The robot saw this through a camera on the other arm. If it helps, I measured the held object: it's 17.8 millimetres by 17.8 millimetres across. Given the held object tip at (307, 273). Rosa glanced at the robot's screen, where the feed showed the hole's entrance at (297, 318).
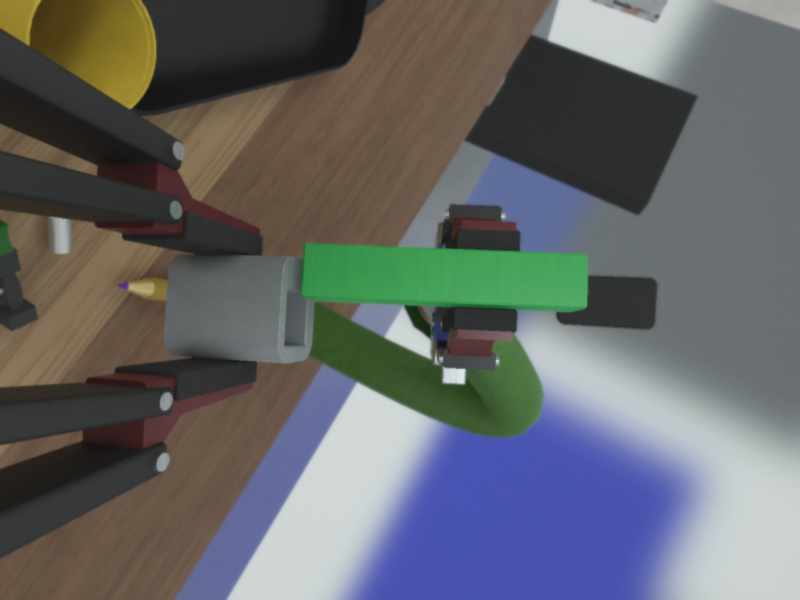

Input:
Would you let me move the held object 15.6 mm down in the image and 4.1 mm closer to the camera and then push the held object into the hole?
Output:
Not yet. Swing the held object's back end 8.4 degrees closer to the camera, pivoting on its tip. Then make that move, and push it straight in.
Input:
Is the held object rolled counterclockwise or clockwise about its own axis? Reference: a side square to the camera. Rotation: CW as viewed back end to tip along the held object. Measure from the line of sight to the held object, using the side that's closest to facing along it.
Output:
clockwise
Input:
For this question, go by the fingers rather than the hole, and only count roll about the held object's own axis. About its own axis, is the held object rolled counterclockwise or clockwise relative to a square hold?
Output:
clockwise
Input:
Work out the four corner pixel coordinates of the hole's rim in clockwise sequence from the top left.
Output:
(288, 289), (308, 294), (305, 345), (284, 346)
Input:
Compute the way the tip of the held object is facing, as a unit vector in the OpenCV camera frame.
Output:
[-1.00, -0.04, 0.04]
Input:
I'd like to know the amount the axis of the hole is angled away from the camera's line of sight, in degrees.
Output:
67.7 degrees
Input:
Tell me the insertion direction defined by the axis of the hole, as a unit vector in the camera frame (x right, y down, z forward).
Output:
[-0.98, -0.03, 0.18]
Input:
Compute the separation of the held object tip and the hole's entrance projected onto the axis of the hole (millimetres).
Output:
1.4 mm
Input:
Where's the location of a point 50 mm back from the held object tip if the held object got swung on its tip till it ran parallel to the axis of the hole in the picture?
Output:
(453, 276)
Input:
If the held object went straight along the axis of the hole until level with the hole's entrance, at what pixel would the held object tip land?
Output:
(303, 273)
